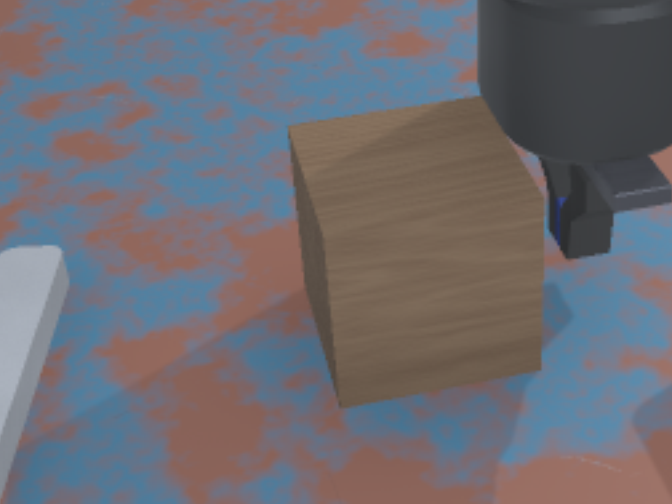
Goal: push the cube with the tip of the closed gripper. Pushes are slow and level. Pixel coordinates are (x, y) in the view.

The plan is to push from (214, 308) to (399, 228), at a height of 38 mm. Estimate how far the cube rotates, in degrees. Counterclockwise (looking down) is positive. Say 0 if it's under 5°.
0
